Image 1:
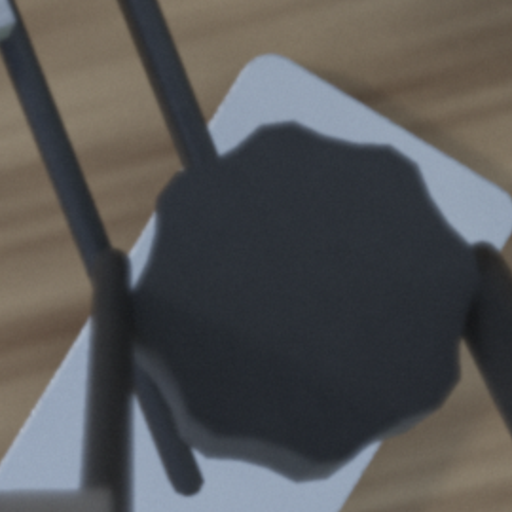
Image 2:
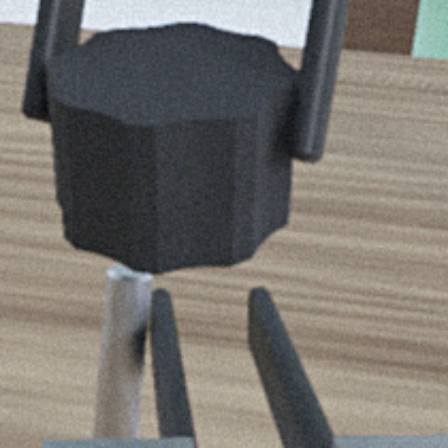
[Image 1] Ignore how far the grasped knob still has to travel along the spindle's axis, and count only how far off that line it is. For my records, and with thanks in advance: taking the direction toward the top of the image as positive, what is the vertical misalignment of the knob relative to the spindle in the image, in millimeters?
+3.4 mm

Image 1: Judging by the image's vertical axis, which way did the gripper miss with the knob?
Up

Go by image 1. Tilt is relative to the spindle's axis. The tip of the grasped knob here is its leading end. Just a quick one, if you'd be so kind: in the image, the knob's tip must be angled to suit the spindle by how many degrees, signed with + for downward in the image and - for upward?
-17°

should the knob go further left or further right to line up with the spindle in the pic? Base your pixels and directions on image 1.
further right

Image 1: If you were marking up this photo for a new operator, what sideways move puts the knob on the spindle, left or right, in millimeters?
Right, 5.5 mm
